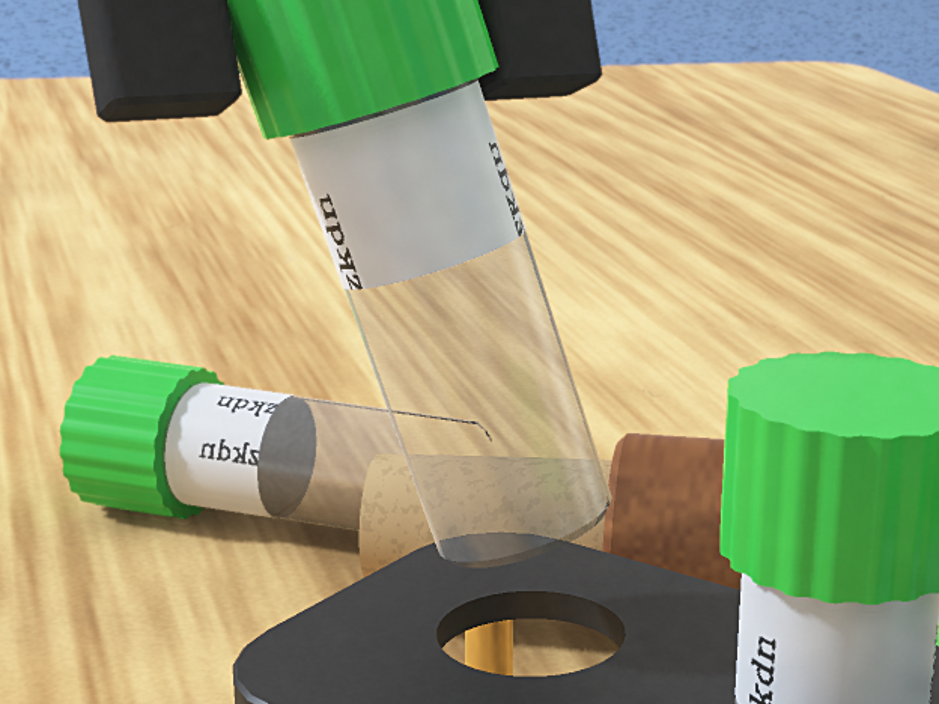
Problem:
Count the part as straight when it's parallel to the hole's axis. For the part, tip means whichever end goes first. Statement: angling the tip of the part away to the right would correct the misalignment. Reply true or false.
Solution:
false
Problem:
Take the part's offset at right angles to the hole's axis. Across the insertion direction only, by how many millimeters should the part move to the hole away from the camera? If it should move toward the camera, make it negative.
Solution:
-0.8 mm
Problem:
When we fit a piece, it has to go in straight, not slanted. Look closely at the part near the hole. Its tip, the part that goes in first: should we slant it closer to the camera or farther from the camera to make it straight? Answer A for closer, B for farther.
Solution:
B
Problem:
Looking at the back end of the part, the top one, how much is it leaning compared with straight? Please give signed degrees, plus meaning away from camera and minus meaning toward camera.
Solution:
+6°
